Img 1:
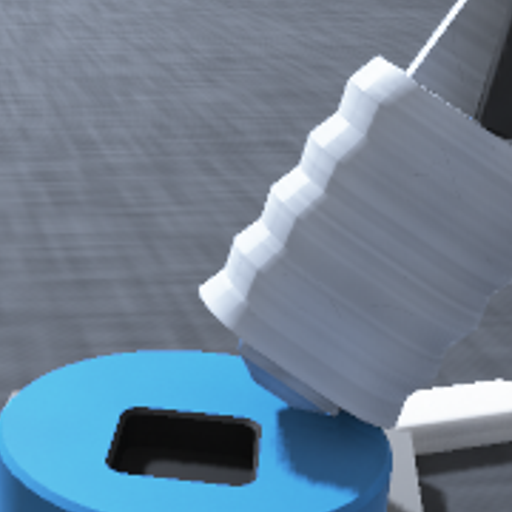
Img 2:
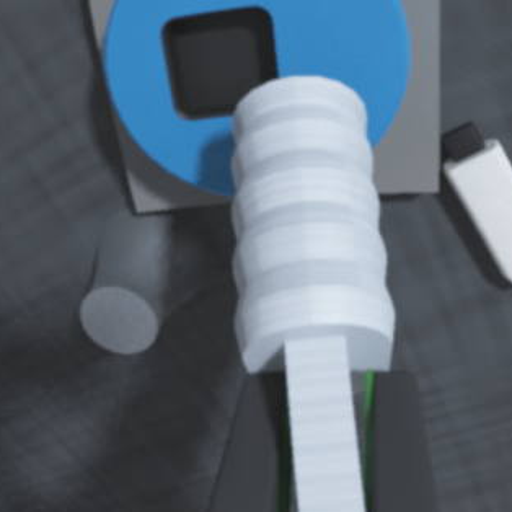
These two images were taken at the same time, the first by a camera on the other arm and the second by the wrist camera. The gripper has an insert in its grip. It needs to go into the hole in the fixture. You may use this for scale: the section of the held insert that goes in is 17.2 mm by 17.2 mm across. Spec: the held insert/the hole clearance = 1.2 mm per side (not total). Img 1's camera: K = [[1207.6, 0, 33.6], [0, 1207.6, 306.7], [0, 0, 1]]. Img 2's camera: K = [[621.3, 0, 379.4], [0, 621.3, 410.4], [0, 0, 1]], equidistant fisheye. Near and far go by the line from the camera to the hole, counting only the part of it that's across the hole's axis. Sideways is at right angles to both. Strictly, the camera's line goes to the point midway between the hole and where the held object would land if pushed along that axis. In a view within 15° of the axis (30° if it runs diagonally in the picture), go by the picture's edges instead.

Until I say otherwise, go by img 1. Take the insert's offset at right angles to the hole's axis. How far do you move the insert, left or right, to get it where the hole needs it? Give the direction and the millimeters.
12.1 mm left
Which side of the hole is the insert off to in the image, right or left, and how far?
Right, 12.1 mm
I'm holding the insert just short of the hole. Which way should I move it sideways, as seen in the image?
Left.
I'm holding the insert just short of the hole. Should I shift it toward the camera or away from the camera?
I should shift it toward the camera.
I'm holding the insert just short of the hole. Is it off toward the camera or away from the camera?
It's off away from the camera.
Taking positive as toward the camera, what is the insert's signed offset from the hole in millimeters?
-13.7 mm
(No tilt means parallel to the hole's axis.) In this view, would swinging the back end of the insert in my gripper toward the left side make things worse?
No
